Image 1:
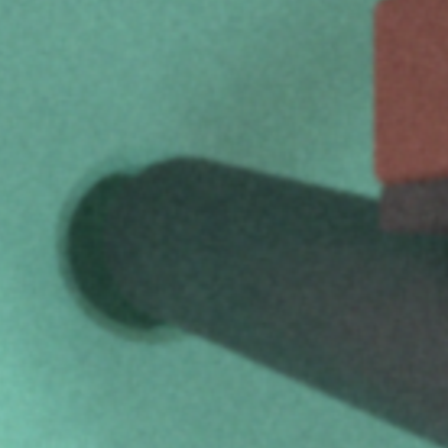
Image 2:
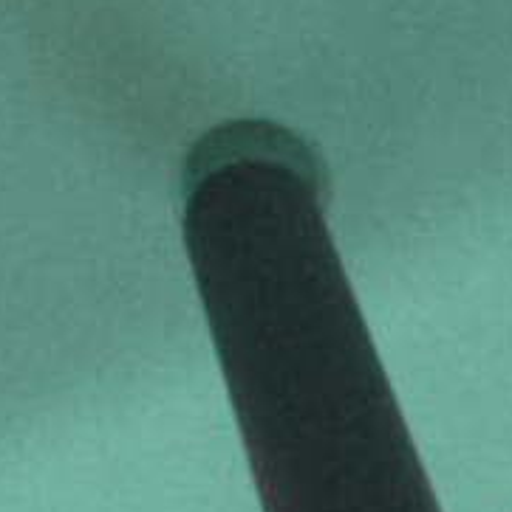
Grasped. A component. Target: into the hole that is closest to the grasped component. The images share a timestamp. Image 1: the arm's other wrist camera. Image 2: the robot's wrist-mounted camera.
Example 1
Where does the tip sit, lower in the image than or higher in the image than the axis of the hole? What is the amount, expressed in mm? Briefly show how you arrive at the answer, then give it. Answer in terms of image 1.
Tip at [182, 238], hole at [153, 245]
Gap along the axis ≈ 5.9 mm
Pushed straight in, it lands at [156, 246]
Its miss has a component of 0.3 px down in the image
Scale that way ≈ 17.65 px/mm
Offset = 0.3 / 17.65 = 0.0 mm
Answer: 0.0 mm
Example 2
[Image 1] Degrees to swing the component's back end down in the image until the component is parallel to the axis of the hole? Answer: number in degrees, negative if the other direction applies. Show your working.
Tip at [182, 238]
30 mm back along its center line: [328, 288]
If it were straight, that would be at [344, 191]
The difference has a component of 96.9 px down in the image
At about 21.62 px/mm, that's 96.9 / 21.62 = 4.5 mm
Its back end leans asin(4.5 / 30) = 9° that way, so its tip points up in the image
Answer: -9
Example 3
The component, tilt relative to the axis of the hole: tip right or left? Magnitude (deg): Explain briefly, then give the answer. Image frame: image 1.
Tip at [182, 238]
30 mm back along its center line: [328, 288]
If it were straight, that would be at [344, 191]
The difference has a component of 13.6 px left
At about 20.86 px/mm, that's 13.6 / 20.86 = 0.7 mm
Its back end leans asin(0.7 / 30) = 1° that way, so its tip points right
Answer: 1 deg right
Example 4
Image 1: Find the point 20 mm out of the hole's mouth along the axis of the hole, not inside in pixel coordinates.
[248, 217]
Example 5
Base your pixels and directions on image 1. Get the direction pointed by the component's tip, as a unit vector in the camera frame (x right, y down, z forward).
[-0.32, -0.15, 0.94]
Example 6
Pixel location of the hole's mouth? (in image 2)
[249, 187]
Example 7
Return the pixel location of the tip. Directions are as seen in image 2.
[249, 218]
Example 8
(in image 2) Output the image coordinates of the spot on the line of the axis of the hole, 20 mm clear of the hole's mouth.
[245, 306]
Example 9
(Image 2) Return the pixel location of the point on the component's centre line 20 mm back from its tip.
[294, 350]
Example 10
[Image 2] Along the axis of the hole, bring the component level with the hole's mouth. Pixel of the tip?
[250, 185]
